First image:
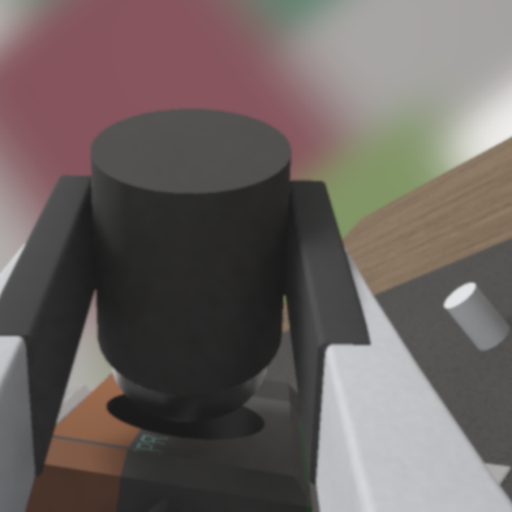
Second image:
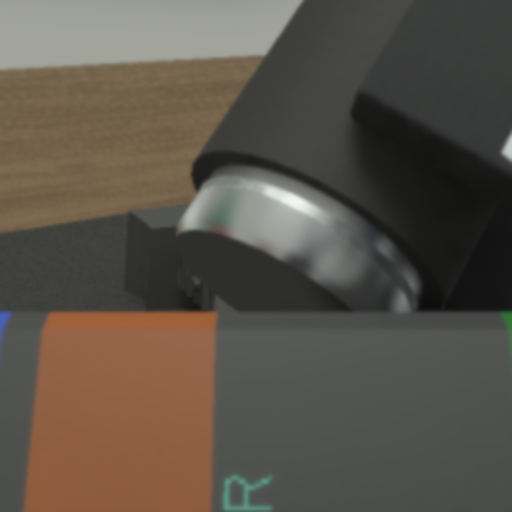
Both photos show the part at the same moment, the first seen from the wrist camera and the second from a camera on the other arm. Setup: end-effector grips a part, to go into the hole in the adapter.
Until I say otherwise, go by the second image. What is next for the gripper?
Tilt the part's tail end 30° left, pivoting on its tip. Then push it straight in.
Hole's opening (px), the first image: [185, 412]
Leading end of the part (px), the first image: [189, 363]
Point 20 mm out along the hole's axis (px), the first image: [200, 275]
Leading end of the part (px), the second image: [276, 300]
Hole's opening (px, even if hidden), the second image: [276, 372]
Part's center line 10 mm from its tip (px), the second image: [327, 216]
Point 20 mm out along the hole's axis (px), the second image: [275, 179]
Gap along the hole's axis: 6.9 mm
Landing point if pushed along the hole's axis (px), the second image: [277, 371]
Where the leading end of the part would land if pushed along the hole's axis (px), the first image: [184, 412]
